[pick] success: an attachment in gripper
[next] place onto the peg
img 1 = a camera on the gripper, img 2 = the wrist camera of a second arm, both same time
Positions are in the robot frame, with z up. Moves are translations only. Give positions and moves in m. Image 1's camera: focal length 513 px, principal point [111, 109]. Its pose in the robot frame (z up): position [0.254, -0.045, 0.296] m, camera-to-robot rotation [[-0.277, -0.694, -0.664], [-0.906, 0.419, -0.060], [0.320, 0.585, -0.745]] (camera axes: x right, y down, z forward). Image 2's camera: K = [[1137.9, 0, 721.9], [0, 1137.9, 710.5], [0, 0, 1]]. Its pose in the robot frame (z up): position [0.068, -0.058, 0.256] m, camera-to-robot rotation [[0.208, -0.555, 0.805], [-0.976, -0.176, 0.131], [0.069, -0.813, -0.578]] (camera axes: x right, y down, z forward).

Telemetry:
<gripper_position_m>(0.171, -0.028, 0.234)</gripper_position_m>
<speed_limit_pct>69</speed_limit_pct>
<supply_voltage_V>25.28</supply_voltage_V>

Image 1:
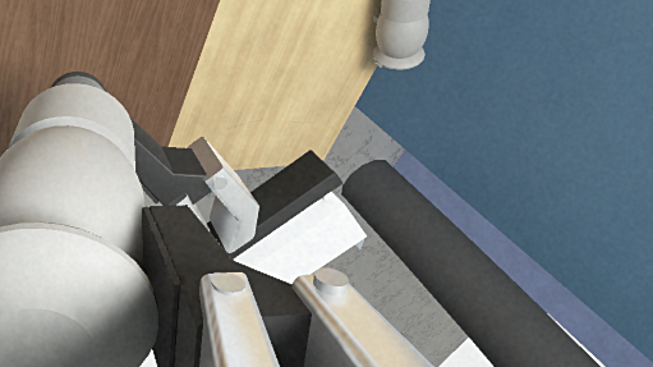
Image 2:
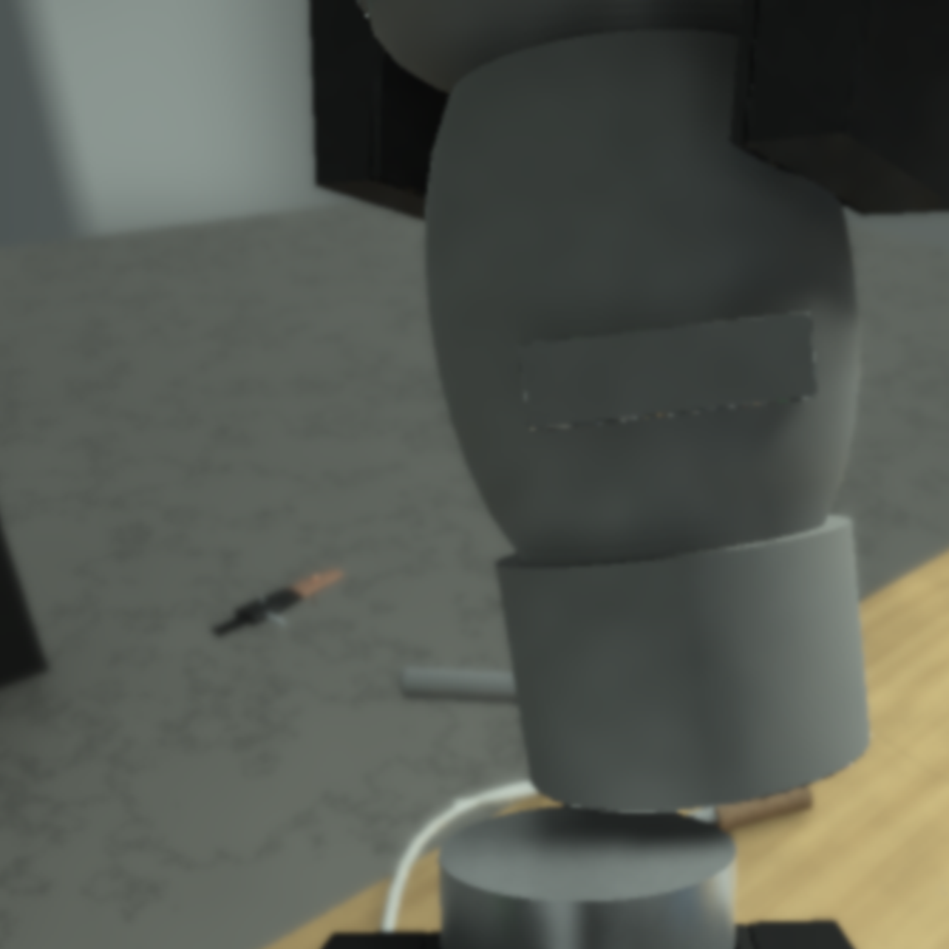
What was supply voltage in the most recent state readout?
25.28 V
